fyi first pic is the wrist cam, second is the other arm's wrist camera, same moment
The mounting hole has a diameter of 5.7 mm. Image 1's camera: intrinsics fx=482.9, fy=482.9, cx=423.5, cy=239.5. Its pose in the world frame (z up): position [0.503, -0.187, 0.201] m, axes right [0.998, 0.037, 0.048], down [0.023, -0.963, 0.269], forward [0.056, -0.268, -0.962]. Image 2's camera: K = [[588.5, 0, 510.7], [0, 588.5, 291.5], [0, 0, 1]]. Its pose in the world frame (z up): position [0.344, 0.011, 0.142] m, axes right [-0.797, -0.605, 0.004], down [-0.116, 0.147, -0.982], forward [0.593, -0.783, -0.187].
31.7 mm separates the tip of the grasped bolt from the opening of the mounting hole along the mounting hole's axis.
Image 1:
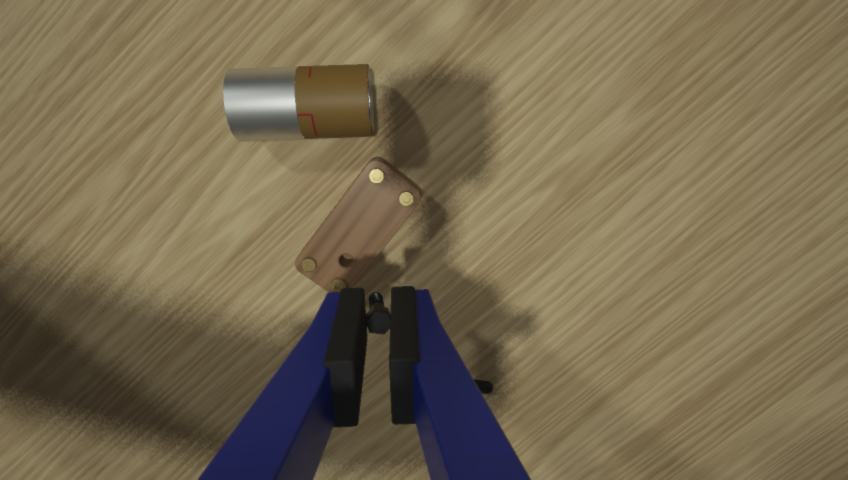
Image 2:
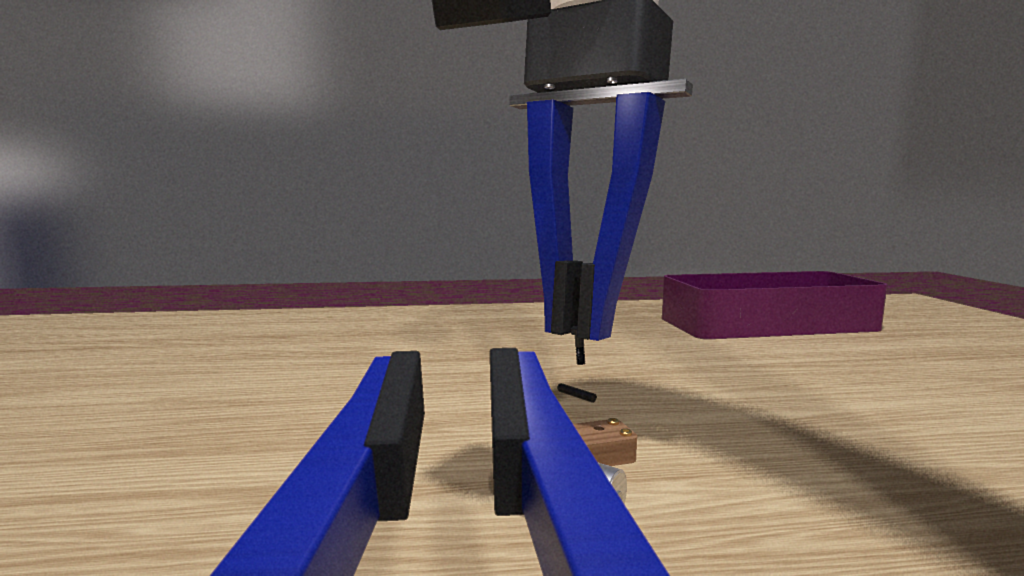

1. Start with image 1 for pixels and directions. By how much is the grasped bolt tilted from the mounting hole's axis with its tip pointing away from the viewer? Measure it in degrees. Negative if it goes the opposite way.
2

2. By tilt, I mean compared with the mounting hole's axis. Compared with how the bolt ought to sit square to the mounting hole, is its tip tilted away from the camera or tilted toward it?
Away from the camera

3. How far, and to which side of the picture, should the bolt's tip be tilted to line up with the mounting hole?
5° to the right

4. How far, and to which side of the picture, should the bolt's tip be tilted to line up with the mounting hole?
5° to the right

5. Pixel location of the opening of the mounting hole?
(345, 261)

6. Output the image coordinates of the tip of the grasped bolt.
(375, 298)

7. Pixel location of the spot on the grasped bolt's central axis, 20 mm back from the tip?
(379, 322)

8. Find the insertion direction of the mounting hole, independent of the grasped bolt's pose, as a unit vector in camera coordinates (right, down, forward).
[-0.05, -0.27, 0.96]

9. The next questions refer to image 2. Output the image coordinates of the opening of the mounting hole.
(599, 427)

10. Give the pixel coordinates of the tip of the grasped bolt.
(581, 363)

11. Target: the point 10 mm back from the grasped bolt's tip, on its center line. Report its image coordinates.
(579, 345)

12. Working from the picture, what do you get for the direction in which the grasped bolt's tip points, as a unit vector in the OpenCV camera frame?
[0.08, 0.99, 0.14]

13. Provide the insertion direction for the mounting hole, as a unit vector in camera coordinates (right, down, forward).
[0.00, 0.98, 0.19]

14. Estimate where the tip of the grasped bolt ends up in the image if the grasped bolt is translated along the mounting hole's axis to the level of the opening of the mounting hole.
(579, 419)

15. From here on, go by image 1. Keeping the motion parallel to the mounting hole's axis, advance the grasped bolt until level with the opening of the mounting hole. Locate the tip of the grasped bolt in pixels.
(379, 268)

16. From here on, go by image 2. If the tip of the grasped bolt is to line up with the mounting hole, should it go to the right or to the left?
Right

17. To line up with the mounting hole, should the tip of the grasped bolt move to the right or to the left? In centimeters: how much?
Right, 1.1 cm

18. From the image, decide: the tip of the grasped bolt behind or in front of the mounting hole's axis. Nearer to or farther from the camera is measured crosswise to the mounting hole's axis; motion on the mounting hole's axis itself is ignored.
Behind

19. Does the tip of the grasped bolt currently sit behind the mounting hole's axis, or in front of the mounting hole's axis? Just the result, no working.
Behind
